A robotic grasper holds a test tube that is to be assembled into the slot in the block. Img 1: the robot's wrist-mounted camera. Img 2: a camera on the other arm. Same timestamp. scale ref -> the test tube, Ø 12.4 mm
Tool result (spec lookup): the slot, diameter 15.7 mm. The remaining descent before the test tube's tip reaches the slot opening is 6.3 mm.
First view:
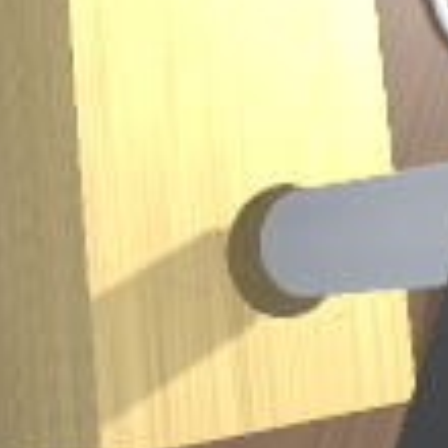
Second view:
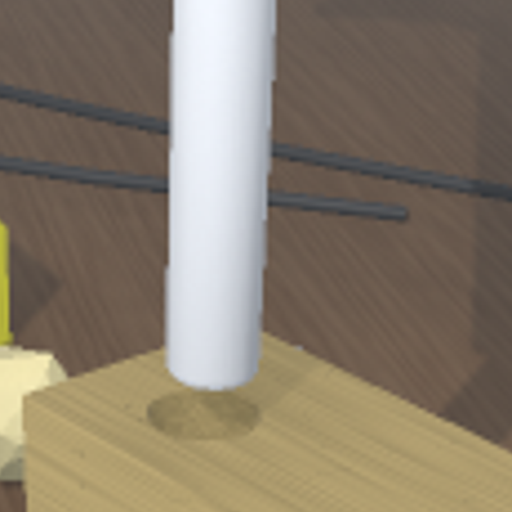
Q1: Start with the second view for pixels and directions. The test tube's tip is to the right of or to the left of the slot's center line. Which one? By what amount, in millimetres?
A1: right, 1 mm
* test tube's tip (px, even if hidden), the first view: (304, 242)
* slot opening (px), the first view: (286, 250)
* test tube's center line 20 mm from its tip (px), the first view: (386, 231)
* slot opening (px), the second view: (203, 414)
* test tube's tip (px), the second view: (212, 371)
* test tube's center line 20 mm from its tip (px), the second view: (217, 226)
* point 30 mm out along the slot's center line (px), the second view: (208, 197)
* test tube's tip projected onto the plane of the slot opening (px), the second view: (211, 414)
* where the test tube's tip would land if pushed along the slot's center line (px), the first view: (280, 245)
